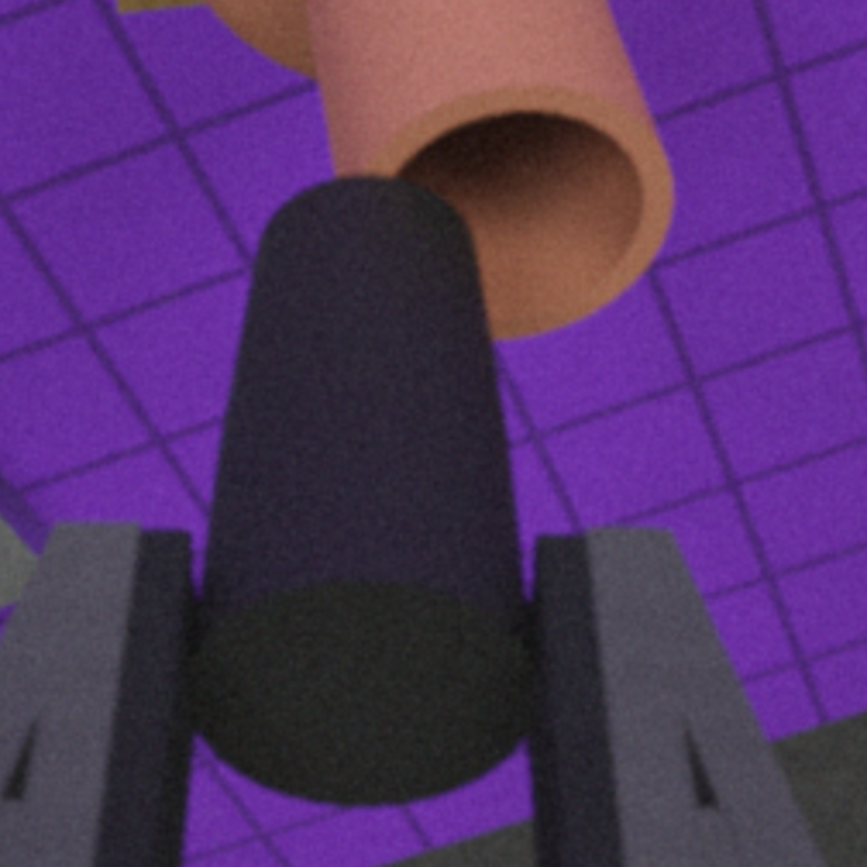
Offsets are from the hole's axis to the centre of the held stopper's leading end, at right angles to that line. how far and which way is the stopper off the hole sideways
8.6 mm left

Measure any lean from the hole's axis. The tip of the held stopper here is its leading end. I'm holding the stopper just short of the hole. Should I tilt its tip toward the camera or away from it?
Toward the camera.

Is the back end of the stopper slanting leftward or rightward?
It slants leftward.

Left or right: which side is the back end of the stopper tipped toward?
Left
